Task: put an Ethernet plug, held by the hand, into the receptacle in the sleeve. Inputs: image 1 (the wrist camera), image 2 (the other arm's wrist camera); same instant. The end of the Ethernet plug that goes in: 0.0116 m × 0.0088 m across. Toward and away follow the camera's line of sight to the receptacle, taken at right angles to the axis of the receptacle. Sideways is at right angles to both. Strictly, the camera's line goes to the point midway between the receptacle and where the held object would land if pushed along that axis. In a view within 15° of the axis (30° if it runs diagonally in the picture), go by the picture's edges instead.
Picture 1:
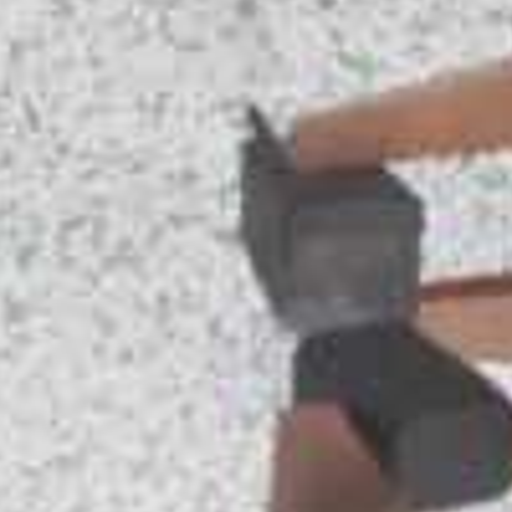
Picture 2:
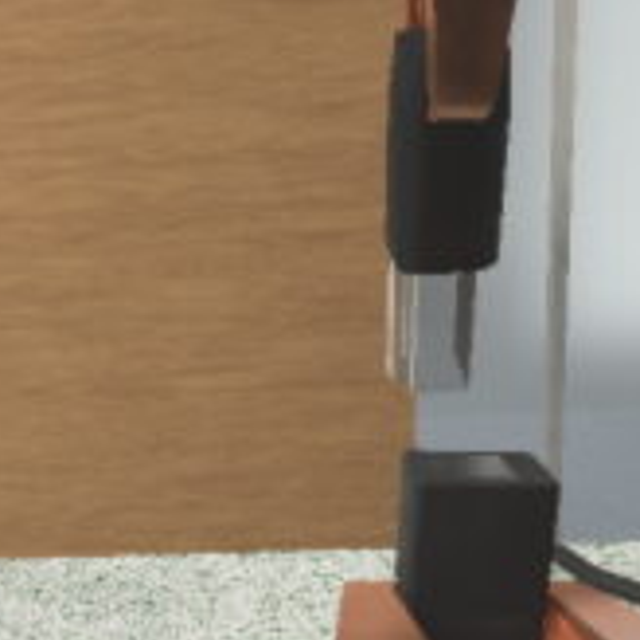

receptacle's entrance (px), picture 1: x=350, y=265
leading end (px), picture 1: x=293, y=330
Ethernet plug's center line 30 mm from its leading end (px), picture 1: x=419, y=428
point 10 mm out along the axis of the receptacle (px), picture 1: x=366, y=287
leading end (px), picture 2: x=433, y=373
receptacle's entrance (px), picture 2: x=477, y=465
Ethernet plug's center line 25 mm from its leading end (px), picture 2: x=444, y=163
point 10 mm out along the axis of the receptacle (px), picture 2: x=485, y=381
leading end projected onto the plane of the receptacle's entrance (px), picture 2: x=428, y=450
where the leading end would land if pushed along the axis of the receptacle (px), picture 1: x=282, y=307
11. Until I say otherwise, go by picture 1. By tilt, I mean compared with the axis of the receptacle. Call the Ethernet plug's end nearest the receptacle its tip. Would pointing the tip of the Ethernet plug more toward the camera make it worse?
Yes
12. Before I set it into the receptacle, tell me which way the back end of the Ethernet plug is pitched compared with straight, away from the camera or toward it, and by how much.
Away from the camera by 11.6°
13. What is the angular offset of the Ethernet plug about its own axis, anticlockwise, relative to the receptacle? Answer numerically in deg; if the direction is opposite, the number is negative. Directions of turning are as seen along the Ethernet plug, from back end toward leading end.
2.5
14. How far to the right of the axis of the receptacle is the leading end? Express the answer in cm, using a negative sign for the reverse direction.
-0.95
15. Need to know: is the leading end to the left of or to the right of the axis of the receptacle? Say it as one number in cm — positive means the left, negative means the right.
0.95
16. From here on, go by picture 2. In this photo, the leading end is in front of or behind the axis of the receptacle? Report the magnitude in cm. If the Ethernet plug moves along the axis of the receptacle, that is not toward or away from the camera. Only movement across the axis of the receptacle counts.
behind, 0.73 cm
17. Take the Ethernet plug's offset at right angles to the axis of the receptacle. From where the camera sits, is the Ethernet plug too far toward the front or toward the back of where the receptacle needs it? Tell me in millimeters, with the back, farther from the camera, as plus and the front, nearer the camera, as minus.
+7.3 mm
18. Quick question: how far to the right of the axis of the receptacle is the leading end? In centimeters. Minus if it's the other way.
-0.61
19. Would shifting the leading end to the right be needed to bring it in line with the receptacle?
yes
